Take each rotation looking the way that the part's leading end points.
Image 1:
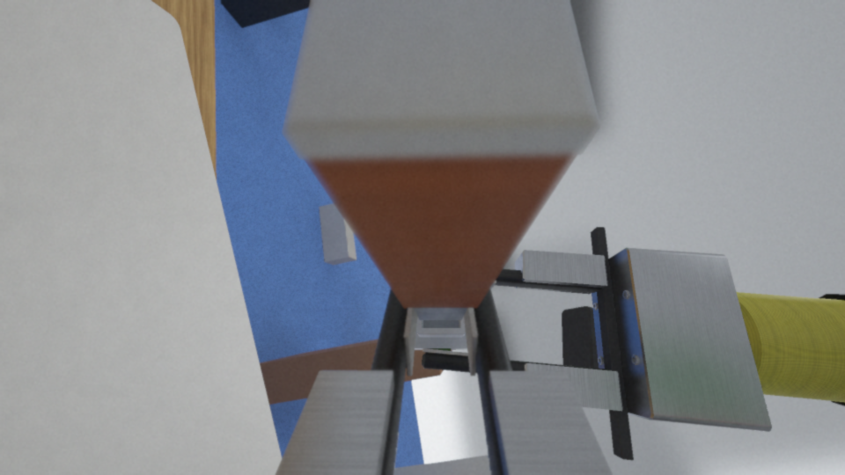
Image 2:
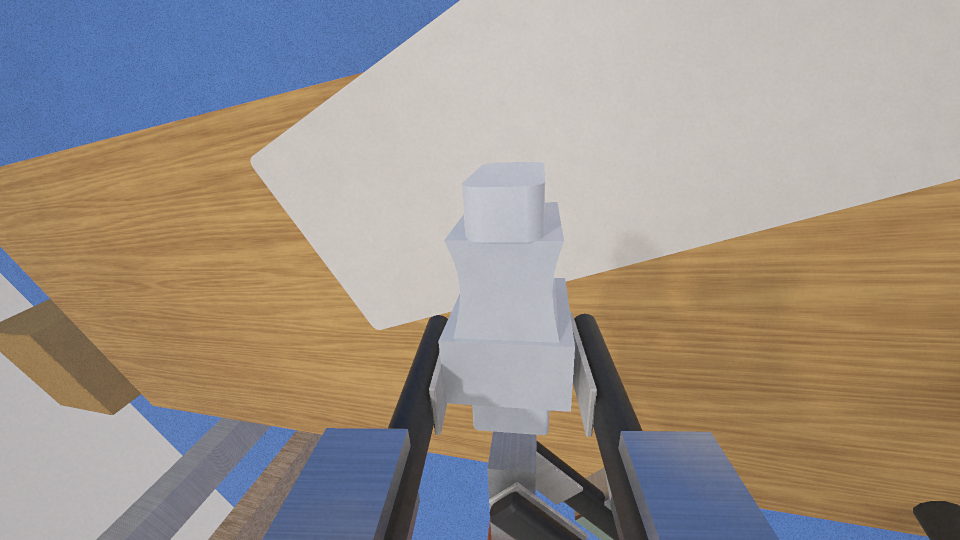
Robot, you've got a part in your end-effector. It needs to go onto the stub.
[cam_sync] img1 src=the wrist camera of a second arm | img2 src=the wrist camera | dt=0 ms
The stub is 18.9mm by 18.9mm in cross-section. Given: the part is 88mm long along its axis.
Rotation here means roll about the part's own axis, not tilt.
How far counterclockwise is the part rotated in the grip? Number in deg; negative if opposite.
-4.9
